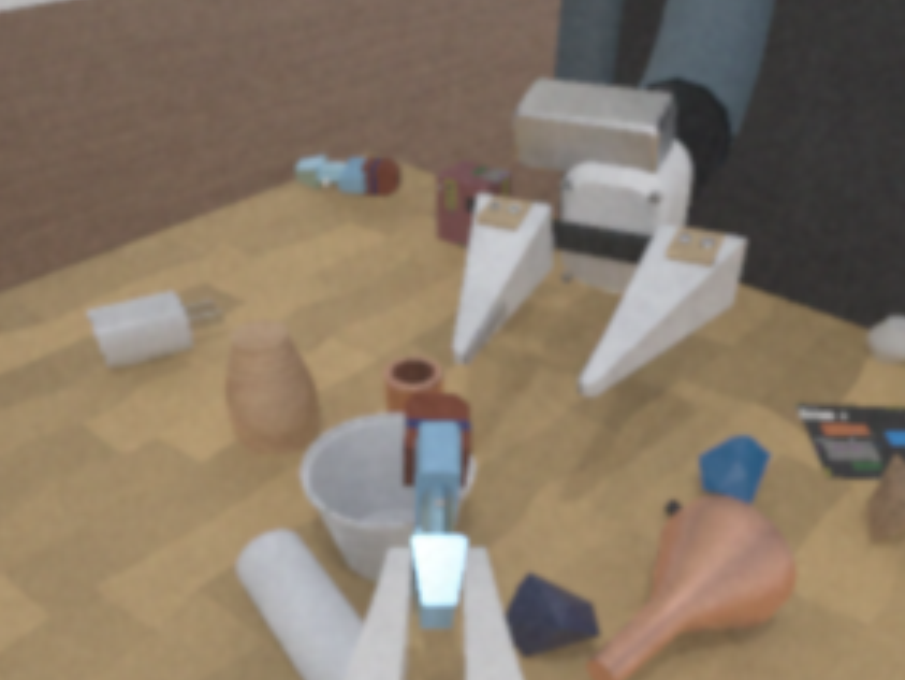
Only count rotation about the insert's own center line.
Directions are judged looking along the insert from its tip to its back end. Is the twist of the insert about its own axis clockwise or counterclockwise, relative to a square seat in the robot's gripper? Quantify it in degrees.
counterclockwise, 4°
